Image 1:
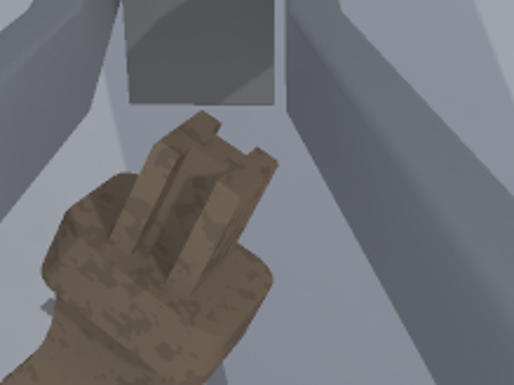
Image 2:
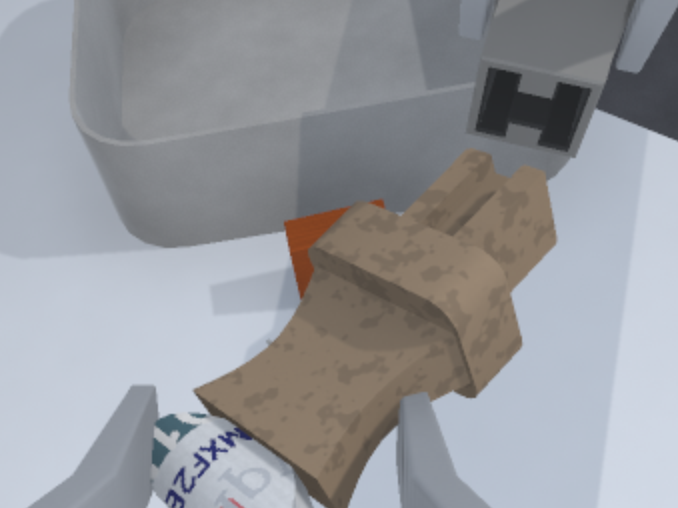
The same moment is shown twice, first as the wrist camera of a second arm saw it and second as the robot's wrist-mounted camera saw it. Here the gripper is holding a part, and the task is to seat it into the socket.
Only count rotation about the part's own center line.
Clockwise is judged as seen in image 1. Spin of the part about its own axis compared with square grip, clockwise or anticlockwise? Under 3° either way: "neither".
Clockwise
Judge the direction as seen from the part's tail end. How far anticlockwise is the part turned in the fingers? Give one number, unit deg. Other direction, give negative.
+24
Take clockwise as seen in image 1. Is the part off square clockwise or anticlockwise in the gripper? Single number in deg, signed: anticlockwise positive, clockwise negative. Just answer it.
-24
